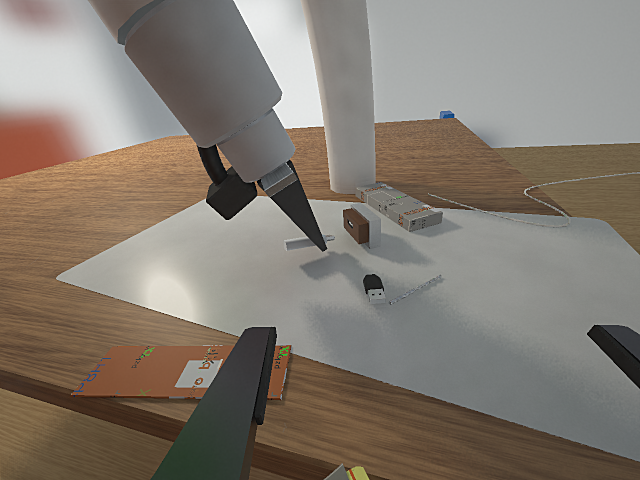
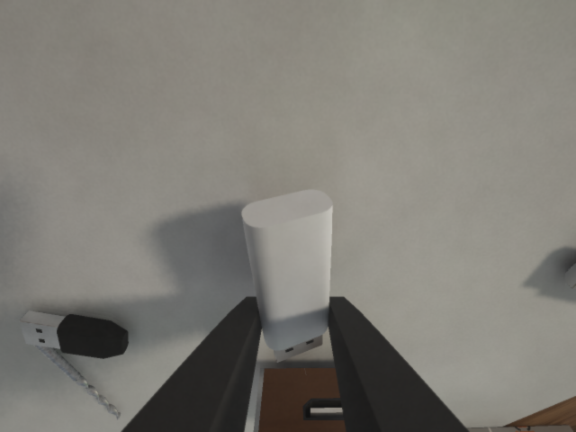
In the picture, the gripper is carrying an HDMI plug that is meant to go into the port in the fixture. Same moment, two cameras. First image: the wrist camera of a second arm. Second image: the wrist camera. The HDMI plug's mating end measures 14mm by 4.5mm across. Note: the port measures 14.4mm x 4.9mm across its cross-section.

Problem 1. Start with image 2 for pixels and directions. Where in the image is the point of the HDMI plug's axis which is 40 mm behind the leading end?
(290, 244)
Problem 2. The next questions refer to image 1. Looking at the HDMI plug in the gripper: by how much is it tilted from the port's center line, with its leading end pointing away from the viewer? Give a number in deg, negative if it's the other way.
4
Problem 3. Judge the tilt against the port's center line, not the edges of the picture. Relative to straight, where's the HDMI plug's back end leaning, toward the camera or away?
It's leaning toward the camera.
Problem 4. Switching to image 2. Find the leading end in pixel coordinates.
(297, 347)
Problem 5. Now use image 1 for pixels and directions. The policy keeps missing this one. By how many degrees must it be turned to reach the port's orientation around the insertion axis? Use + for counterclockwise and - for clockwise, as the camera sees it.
-21°
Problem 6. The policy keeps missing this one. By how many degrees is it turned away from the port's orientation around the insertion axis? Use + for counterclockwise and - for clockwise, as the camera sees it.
21°
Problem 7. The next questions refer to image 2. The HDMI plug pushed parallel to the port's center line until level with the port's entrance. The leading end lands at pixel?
(297, 391)
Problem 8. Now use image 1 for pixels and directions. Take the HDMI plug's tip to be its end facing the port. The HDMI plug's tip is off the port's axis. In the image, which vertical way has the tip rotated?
Down
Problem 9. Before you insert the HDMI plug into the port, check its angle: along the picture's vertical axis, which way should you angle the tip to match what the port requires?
Up
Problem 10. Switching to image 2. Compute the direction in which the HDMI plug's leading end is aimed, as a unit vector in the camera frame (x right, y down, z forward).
[0.04, 0.81, 0.58]
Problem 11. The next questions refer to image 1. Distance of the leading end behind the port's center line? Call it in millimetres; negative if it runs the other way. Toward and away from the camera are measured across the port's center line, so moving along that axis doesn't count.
-5.7
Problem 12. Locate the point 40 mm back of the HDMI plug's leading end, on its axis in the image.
(294, 243)
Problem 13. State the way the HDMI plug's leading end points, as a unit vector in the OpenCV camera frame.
[0.95, -0.16, 0.28]
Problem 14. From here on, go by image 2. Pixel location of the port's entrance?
(328, 408)
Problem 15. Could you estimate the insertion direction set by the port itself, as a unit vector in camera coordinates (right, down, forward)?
[0.01, 0.86, 0.51]
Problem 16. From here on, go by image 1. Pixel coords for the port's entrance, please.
(350, 224)
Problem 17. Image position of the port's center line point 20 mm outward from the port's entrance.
(332, 228)
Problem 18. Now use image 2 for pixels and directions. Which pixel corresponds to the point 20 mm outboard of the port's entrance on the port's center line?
(331, 372)
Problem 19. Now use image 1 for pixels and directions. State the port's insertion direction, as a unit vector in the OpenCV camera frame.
[0.95, -0.22, 0.21]
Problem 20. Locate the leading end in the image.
(332, 237)
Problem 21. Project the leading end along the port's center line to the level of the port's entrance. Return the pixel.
(353, 232)
